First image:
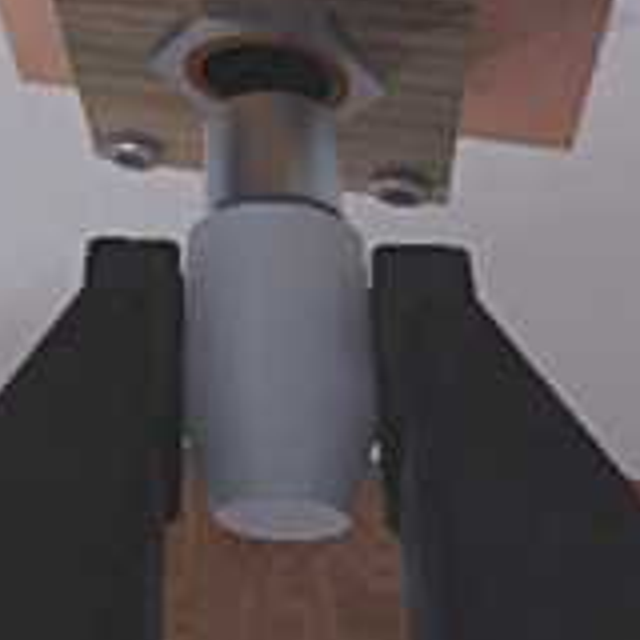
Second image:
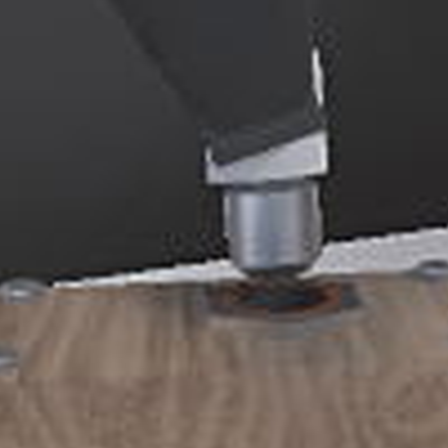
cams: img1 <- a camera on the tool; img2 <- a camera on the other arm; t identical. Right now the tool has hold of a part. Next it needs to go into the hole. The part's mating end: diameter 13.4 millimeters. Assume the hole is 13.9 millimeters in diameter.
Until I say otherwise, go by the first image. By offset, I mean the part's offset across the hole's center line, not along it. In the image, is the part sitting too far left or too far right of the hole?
Right

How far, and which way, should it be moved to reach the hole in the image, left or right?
0.8 mm left

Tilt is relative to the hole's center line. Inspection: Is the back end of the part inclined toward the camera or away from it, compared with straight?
The back end is inclined 4° toward the camera.

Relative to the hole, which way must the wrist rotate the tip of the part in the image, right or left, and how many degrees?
Right, 7 degrees

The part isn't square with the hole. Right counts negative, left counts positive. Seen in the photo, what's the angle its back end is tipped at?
-7°

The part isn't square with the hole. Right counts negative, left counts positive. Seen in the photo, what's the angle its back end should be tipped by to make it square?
7°
